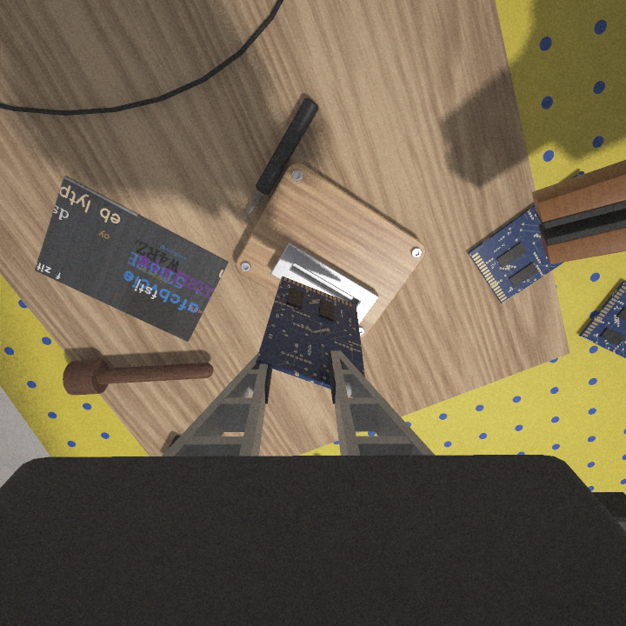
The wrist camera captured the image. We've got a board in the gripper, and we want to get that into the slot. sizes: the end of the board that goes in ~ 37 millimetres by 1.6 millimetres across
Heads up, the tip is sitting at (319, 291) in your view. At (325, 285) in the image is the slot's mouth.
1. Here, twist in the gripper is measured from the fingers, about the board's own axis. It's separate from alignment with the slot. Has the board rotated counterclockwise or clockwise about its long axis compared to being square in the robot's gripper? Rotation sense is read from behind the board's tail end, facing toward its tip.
Clockwise

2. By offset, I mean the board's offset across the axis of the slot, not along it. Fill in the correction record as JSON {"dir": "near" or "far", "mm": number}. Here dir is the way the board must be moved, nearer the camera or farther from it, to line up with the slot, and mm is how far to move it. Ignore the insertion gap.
{"dir": "far", "mm": 3}

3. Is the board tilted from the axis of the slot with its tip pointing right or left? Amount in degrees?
Right, 5°

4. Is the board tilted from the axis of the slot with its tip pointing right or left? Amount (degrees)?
Right, 5°

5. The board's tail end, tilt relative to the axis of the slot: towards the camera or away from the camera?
Away

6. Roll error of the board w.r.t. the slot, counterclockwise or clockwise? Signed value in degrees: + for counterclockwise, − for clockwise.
9

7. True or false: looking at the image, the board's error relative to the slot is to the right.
False

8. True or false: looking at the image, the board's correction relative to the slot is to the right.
True
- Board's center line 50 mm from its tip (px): (314, 354)
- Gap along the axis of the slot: 17 mm
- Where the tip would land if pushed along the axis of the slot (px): (317, 280)
